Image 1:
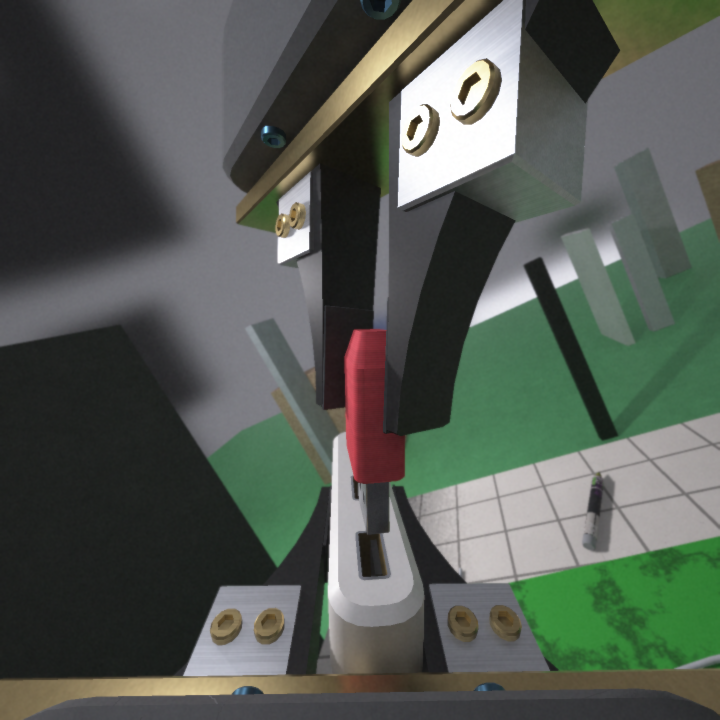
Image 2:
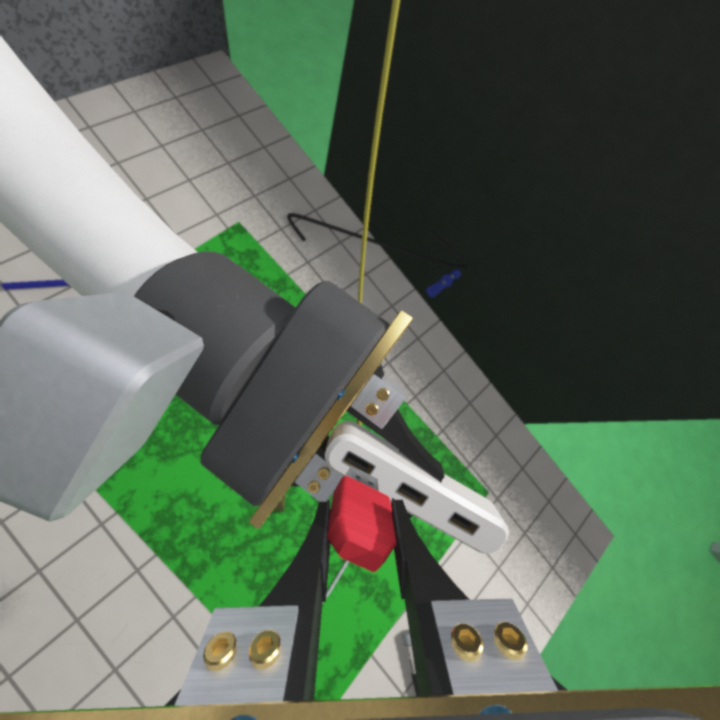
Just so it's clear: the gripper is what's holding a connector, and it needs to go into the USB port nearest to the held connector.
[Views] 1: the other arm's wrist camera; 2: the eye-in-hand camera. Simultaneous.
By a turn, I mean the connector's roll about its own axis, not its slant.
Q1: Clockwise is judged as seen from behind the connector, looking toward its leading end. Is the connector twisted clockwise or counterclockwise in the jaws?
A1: clockwise
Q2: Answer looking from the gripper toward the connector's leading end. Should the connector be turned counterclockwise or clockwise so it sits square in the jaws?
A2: counterclockwise
